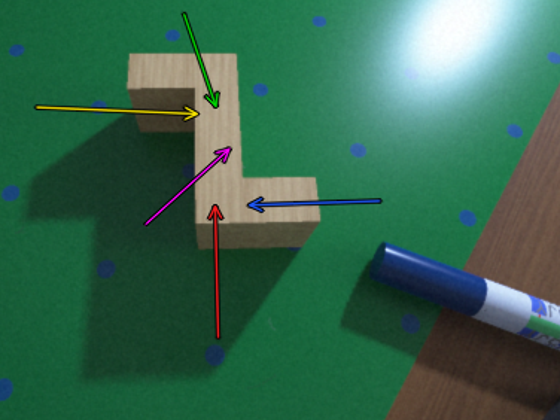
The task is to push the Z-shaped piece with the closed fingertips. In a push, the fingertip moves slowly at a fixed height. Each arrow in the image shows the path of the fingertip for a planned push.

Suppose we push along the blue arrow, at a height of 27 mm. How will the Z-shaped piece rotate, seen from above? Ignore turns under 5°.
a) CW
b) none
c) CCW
a
